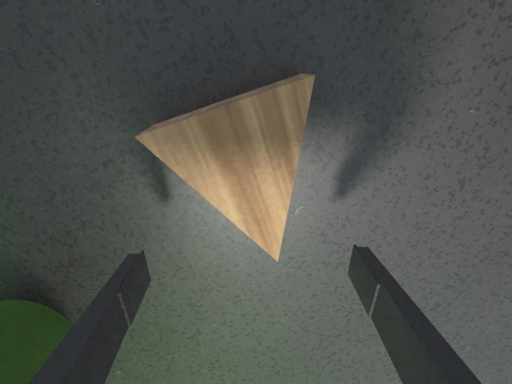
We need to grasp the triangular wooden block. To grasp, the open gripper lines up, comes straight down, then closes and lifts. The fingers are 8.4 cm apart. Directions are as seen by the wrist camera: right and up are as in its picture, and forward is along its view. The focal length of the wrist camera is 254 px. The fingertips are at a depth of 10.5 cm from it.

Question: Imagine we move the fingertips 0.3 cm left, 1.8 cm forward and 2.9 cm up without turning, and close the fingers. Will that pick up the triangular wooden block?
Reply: Yes.

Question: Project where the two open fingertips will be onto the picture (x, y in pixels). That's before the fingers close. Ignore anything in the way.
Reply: (157, 194) and (329, 190)
